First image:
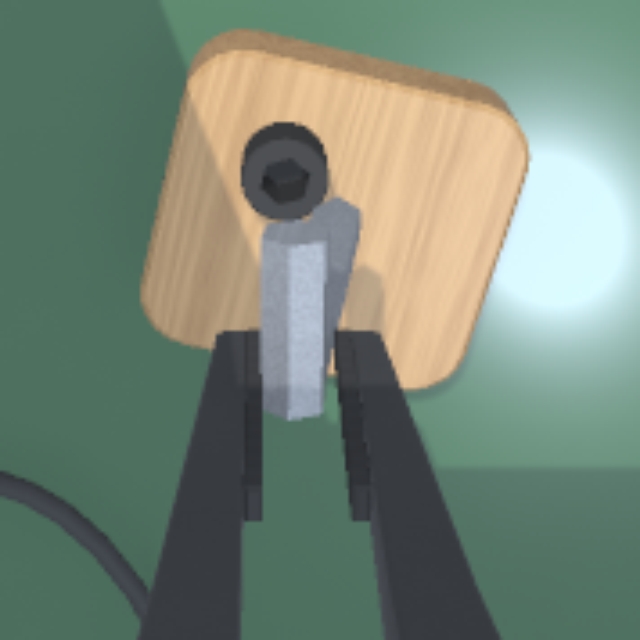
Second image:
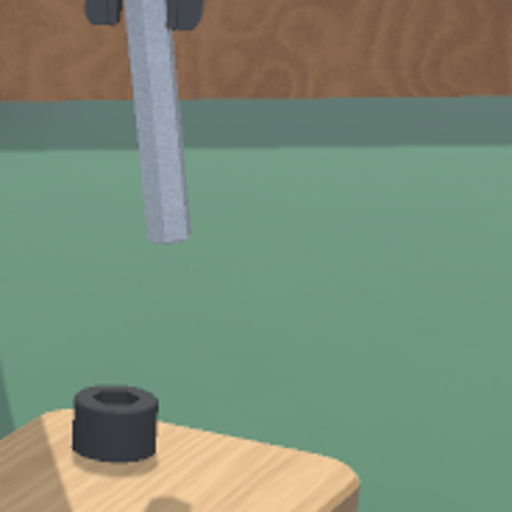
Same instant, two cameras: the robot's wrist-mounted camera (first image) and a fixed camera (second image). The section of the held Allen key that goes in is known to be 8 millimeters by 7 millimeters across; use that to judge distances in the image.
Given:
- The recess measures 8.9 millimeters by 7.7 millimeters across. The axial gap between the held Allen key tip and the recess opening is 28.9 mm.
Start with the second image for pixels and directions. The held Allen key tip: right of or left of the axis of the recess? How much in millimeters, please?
8.0 mm right
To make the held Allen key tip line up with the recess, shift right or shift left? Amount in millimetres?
8.0 mm left
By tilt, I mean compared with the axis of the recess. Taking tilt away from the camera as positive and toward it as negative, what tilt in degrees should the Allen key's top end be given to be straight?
-3°
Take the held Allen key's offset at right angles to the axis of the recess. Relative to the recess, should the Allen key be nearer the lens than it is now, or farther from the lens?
Nearer
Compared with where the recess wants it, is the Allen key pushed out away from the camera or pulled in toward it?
Pushed out
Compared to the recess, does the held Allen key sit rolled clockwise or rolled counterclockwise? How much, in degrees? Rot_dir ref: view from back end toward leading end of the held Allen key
13 degrees counterclockwise
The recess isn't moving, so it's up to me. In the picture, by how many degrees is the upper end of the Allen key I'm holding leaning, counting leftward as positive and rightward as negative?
9°
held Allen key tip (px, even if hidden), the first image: (337, 220)
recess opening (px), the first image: (285, 181)
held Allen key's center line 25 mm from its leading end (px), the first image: (317, 288)
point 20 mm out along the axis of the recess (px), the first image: (287, 227)
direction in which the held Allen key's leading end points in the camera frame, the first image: [0.16, -0.35, 0.92]
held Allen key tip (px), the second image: (170, 239)
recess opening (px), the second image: (116, 397)
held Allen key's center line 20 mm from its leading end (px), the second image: (159, 128)
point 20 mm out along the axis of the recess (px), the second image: (121, 291)
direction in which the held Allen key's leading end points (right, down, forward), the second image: [0.14, 0.96, 0.25]
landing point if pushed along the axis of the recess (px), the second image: (161, 393)
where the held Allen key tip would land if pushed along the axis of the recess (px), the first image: (328, 154)
